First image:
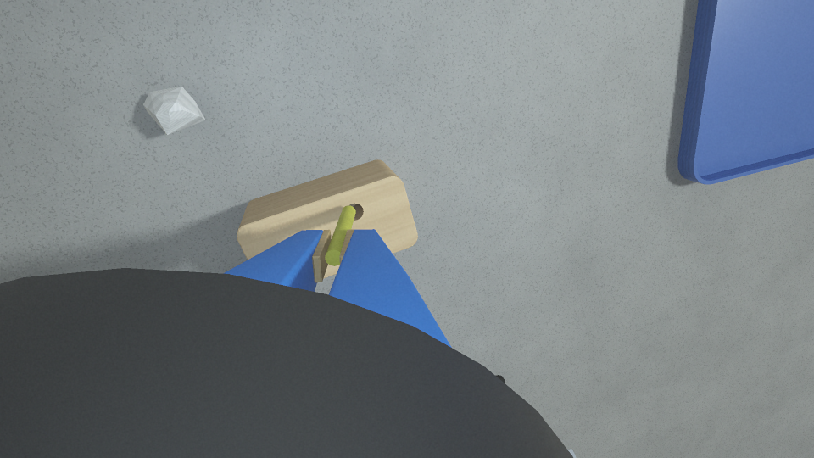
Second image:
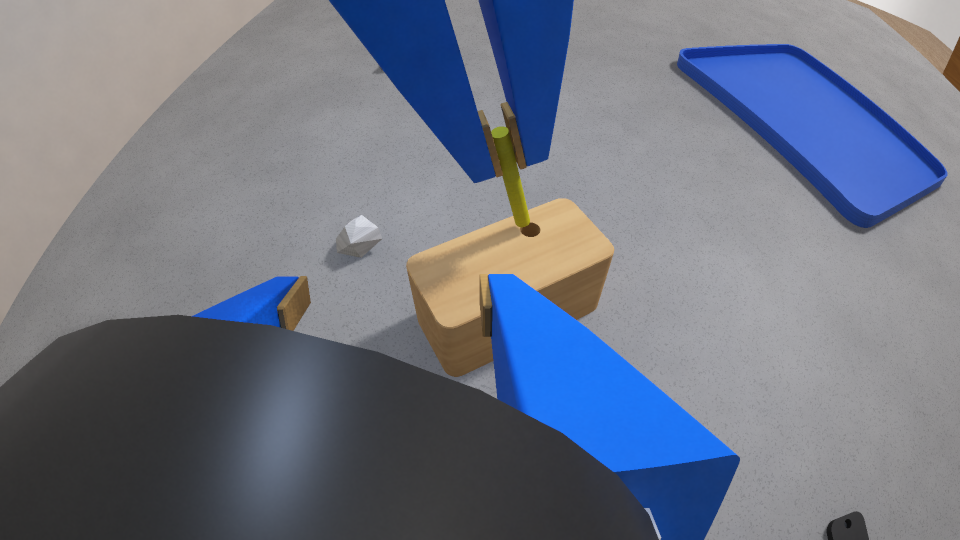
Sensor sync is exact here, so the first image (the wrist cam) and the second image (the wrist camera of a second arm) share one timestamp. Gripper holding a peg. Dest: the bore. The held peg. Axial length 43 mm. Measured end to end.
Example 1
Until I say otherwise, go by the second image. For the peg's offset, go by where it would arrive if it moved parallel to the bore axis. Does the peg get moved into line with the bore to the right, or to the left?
right
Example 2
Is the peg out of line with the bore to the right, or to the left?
left
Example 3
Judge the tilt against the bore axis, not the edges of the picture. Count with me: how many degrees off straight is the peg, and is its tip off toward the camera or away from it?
4.9 degrees, away from the camera.
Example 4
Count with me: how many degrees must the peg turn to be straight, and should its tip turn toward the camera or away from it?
4.9 degrees, toward the camera.
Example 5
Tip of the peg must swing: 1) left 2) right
1
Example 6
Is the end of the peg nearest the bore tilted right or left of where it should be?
right
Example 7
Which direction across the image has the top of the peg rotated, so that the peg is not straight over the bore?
Left
